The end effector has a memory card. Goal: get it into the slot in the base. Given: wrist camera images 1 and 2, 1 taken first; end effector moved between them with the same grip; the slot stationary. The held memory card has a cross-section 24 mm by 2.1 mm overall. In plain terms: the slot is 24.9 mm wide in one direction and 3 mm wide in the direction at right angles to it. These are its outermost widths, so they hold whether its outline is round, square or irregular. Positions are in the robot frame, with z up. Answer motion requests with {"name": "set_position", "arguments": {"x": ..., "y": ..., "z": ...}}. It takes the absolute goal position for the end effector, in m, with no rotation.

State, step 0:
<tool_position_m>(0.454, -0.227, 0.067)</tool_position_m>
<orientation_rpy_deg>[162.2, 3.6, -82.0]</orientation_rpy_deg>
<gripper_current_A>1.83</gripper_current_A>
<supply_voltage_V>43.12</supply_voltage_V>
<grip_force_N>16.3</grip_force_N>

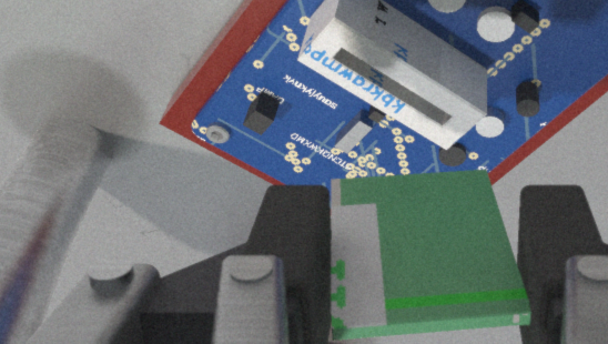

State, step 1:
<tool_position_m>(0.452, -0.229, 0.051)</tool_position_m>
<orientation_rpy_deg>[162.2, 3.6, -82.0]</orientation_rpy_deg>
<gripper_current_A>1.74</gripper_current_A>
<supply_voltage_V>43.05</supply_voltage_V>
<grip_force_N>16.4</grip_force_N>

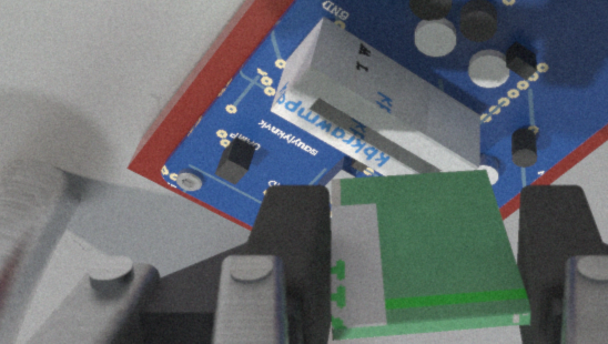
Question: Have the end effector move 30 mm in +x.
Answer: {"name": "set_position", "arguments": {"x": 0.482, "y": -0.229, "z": 0.051}}
